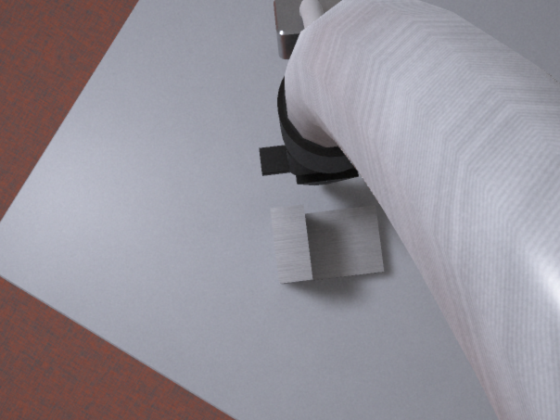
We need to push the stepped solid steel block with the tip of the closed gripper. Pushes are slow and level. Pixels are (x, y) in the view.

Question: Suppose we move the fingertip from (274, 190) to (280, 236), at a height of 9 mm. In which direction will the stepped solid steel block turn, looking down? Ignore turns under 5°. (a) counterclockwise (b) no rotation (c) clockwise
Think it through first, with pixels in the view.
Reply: In the view, it goes mostly down.
The center of mass is at (311, 245).
The push's line passes left of the center of mass.
Pushing down, left of the center of mass, turns it counterclockwise.
Answer: a
